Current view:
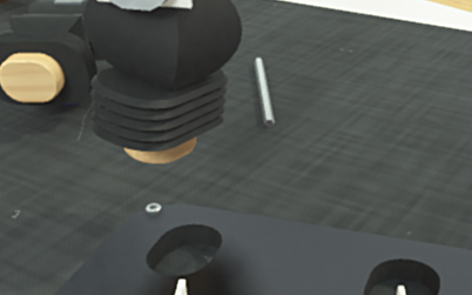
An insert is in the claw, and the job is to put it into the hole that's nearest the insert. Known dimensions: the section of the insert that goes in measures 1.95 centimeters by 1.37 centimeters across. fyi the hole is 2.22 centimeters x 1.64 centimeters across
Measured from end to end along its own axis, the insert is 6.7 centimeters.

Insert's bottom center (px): (160, 147)
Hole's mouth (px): (184, 248)
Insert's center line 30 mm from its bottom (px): (166, 18)
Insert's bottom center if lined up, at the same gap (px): (172, 178)
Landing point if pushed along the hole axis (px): (172, 215)
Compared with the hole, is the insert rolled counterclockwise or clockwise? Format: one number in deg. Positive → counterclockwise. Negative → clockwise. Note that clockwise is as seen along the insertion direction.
-10
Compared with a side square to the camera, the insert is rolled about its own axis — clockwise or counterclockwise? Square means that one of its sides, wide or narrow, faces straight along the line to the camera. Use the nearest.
Clockwise
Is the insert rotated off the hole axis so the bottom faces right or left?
Left
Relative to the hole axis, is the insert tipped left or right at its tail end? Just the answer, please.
Right
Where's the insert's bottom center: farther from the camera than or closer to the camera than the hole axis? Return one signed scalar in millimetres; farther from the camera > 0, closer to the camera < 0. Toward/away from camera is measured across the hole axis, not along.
16.3
